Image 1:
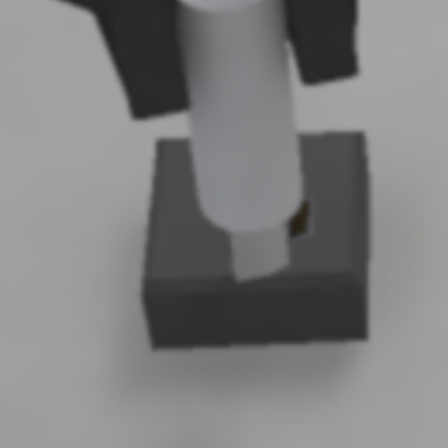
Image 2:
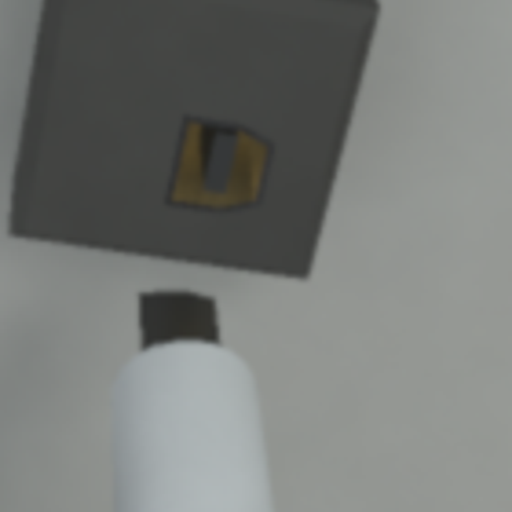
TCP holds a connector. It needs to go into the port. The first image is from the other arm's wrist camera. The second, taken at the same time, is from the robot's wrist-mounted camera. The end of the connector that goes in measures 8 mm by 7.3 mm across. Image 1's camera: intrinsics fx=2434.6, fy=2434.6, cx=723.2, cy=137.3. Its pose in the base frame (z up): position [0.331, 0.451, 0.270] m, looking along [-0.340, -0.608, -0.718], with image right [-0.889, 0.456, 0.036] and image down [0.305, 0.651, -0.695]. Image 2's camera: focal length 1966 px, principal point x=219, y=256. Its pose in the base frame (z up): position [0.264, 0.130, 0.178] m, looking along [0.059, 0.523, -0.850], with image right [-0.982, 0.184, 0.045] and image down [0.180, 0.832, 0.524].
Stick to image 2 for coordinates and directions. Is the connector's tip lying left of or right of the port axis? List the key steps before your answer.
Tip at x=177, y=323, port at x=221, y=167
Gap along the axis ≈ 7.5 mm
Pushed straight in, it lands at x=175, y=281
Its miss has a component of 53.2 px left
Scale that way ≈ 10.29 px/mm
Offset = 53.2 / 10.29 = 5.2 mm
Answer: left
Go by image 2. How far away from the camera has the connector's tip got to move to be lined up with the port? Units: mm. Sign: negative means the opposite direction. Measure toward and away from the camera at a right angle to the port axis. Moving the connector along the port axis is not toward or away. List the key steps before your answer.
Image 2: tip at x=177, y=323, port at x=221, y=167
Image 1: tip at x=258, y=255, port at x=281, y=218
Let g be the gap along the axis, d the offset away from image 2's camera, and s the offset to the right in image 2
s ≈ -5.2 mm
In image 2 it looks 14.4 mm out along the axis: 0.49 g + 0.87 d + 0.02 s = 14.4
In image 1 it looks -4.5 mm out along the axis: 0.68 g - 0.73 d + 0.08 s = -4.5
Solving: g = 7.4 mm, d = 12.5 mm
Answer: -12.5
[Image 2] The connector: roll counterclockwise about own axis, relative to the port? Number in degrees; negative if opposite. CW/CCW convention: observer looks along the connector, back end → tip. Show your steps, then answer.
Across its tip, its midline runs from x=139, y=325 to x=215, y=321
Matched to the port, that would run from x=140, y=318 to x=215, y=328
So it's rolled about 13° counterclockwise
Answer: 13
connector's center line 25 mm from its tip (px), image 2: x=191, y=490
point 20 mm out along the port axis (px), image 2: x=231, y=279
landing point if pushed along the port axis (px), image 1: x=263, y=291
